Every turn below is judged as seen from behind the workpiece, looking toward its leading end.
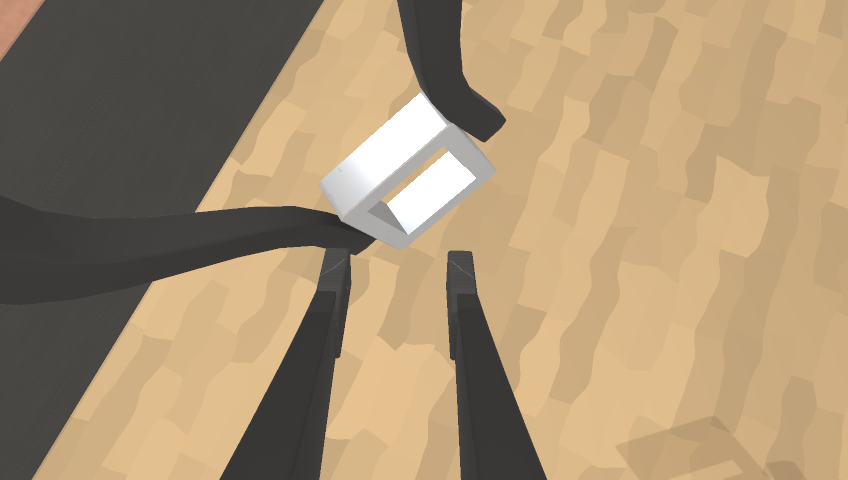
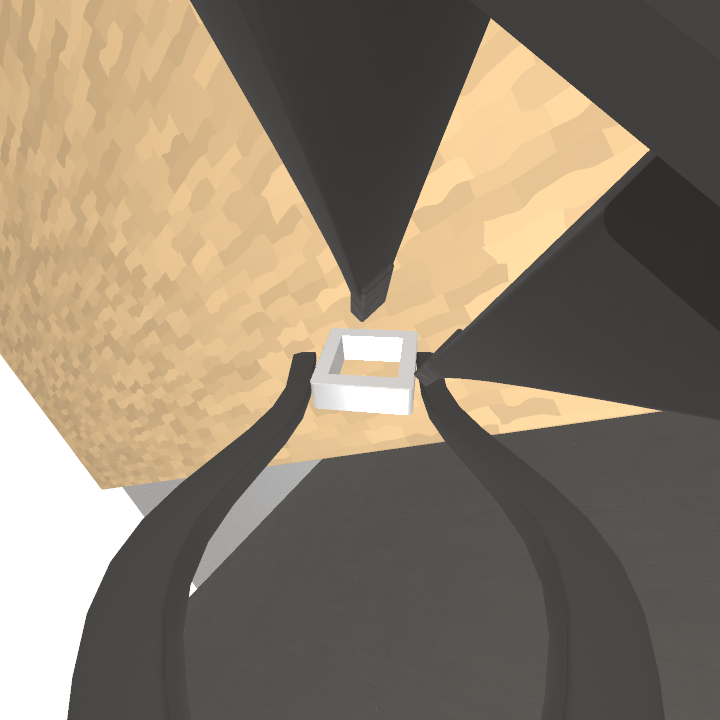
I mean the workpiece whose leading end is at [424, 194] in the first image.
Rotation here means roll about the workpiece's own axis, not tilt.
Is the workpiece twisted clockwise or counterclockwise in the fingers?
Counterclockwise

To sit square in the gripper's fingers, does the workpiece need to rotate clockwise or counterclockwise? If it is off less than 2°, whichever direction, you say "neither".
Clockwise
